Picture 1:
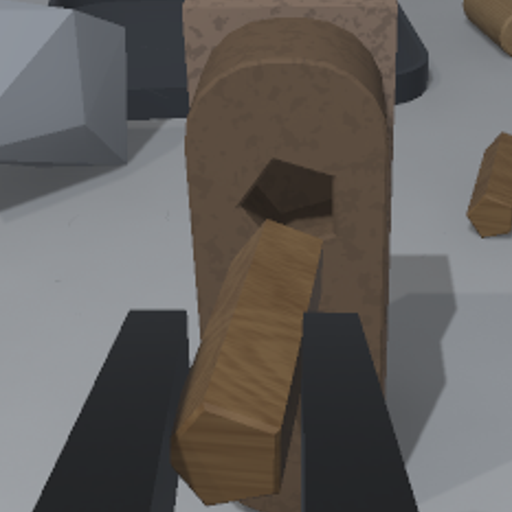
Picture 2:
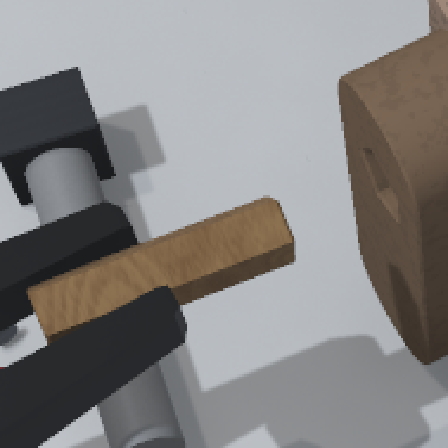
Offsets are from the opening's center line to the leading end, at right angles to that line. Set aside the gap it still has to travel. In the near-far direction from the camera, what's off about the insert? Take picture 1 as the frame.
It's too near the camera.
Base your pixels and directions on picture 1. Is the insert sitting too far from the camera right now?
No
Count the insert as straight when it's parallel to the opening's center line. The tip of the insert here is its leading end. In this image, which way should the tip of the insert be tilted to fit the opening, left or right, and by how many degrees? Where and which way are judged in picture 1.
Left, 5 degrees
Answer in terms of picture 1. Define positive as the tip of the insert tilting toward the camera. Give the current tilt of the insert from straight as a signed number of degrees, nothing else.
-3
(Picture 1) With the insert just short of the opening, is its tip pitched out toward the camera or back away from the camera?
Back away from the camera
